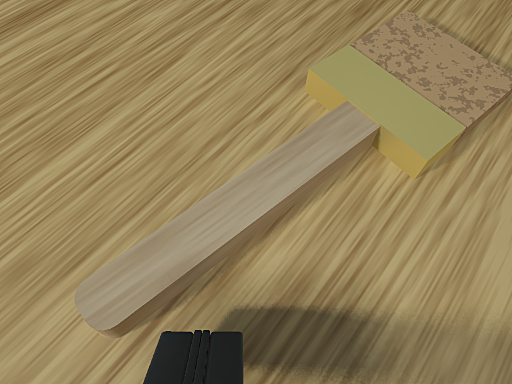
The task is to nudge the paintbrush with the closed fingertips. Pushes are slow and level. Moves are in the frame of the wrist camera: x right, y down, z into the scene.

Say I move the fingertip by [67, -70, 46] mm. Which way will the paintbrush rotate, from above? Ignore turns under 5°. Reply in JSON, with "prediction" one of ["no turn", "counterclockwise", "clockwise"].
{"prediction": "no turn"}
